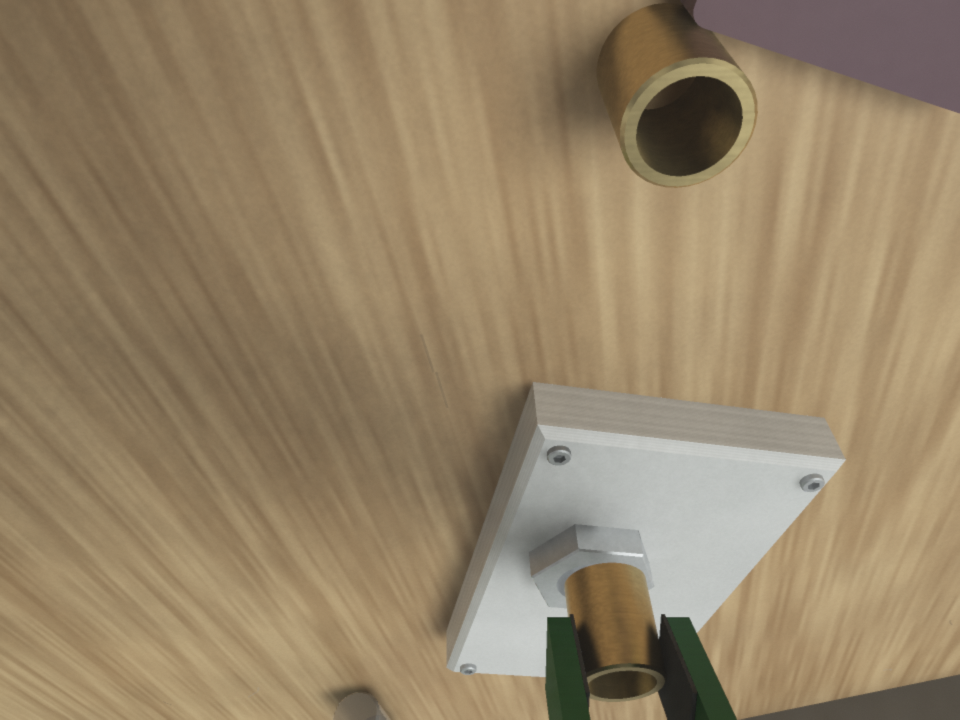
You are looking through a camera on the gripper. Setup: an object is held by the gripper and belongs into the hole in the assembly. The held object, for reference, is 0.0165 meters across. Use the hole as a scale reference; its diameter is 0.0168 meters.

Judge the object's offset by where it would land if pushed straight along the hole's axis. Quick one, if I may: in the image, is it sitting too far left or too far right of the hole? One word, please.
right
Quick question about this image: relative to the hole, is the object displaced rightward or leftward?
It's displaced rightward.
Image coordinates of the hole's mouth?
(593, 583)
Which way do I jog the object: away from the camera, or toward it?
away
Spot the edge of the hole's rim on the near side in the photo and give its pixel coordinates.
(590, 563)
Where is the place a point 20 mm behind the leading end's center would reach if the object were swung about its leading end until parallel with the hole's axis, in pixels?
(621, 684)
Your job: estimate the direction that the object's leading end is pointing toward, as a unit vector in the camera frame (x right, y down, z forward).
[-0.03, -0.69, 0.72]
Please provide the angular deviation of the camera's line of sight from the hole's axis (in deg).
61°
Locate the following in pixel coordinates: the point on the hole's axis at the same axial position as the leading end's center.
(599, 618)
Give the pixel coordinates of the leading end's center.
(604, 584)
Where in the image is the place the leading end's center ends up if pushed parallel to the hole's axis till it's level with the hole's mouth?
(598, 547)
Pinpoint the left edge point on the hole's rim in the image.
(556, 587)
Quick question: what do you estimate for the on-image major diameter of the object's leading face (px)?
82 px
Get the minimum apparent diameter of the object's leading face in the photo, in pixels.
40 px
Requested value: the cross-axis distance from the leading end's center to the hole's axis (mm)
14.7 mm
